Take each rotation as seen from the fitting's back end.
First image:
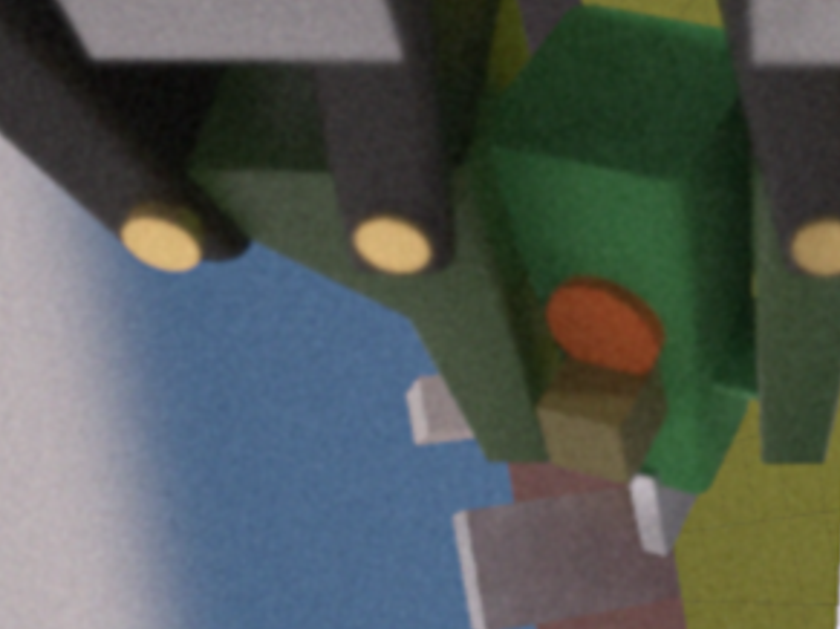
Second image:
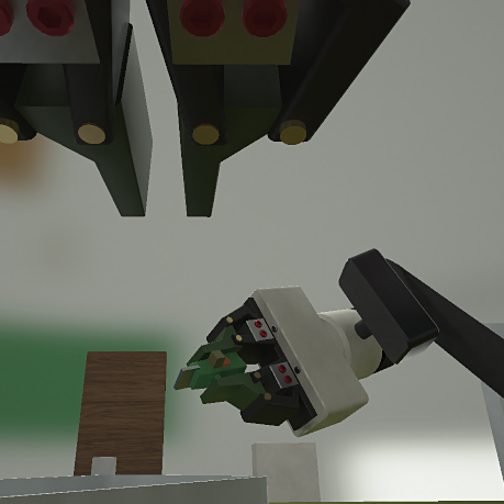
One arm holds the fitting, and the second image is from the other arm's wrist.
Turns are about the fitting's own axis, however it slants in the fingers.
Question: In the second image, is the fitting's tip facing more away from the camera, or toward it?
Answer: Toward
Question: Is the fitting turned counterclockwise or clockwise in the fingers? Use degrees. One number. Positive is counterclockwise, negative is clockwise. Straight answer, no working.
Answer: -19
